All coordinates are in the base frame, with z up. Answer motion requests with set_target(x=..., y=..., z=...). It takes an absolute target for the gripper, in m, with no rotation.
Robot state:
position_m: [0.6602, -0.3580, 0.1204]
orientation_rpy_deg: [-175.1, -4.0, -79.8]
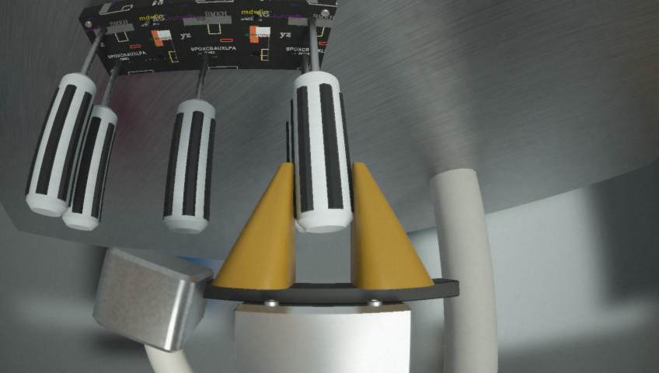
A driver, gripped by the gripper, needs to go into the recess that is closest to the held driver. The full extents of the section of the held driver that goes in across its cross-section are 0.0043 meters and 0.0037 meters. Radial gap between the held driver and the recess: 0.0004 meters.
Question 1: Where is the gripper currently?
[0.6602, -0.3580, 0.1204]
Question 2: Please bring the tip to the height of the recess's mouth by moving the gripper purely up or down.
set_target(x=0.6602, y=-0.3580, z=0.1202)
